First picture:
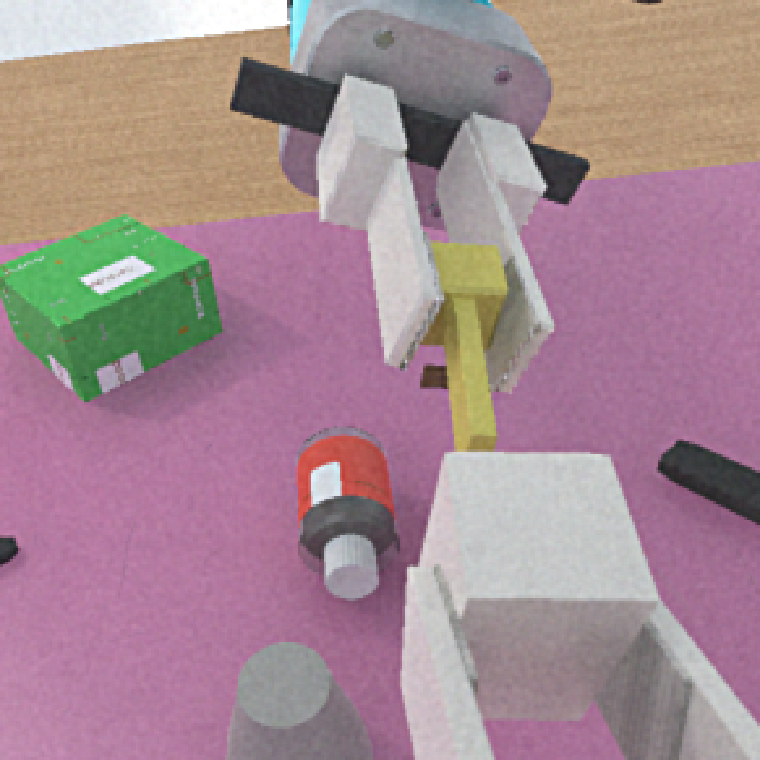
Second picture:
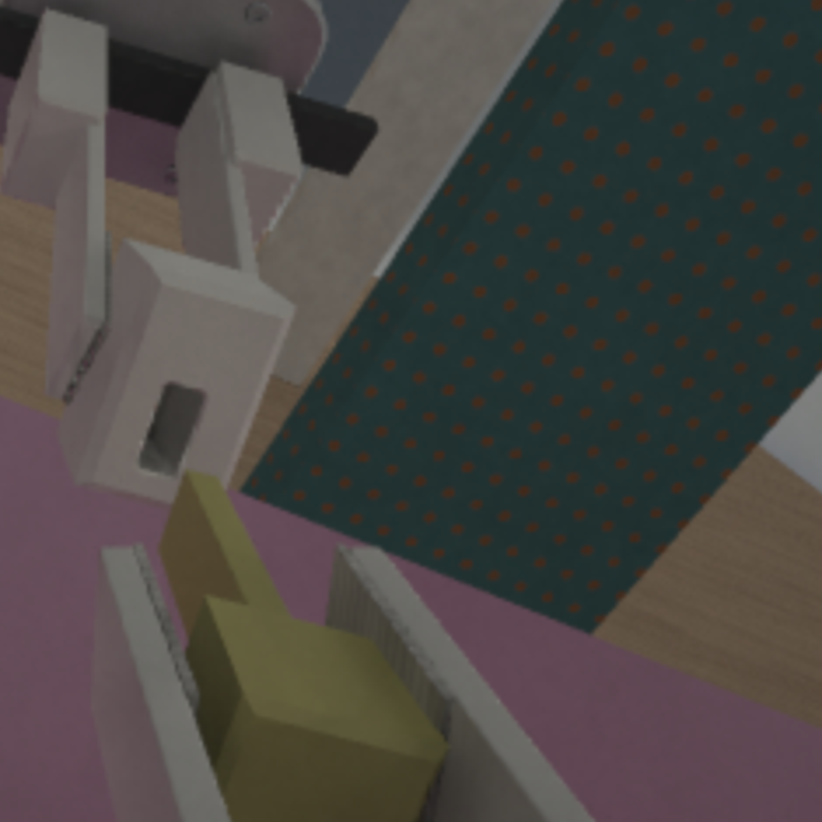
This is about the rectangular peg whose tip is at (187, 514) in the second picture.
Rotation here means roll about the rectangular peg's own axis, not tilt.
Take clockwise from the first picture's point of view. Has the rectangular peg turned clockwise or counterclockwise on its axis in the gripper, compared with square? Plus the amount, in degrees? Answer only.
Counterclockwise, 14°

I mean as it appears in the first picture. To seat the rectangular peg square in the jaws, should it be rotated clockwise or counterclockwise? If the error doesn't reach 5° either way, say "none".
Clockwise
